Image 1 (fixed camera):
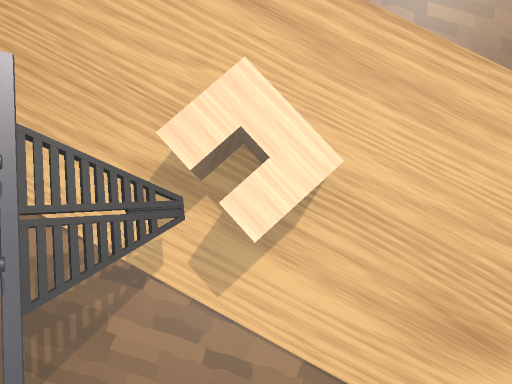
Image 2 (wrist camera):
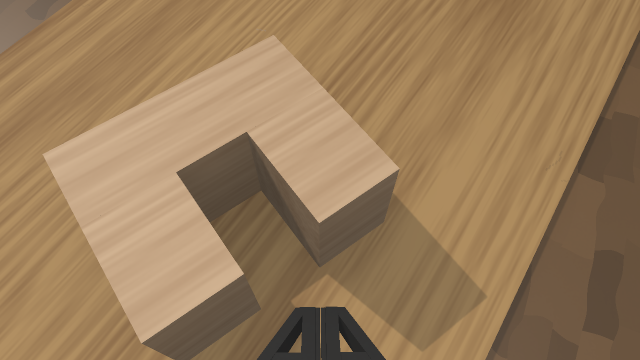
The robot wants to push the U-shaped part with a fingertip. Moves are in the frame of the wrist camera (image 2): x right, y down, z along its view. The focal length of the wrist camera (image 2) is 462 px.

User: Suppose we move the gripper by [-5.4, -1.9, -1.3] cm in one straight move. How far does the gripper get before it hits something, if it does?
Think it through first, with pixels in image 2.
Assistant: Path of the gripper's tip: [320, 314] to [62, 243]
Height above the table: 2.5 cm to 4.6 cm
After 1.8 cm, a finger hits the U-shaped part at [224, 288].
Answer: About 1.8 cm

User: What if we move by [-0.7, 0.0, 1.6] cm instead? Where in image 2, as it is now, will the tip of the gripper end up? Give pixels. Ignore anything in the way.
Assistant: [293, 295]

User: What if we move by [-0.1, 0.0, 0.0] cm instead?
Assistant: [317, 314]
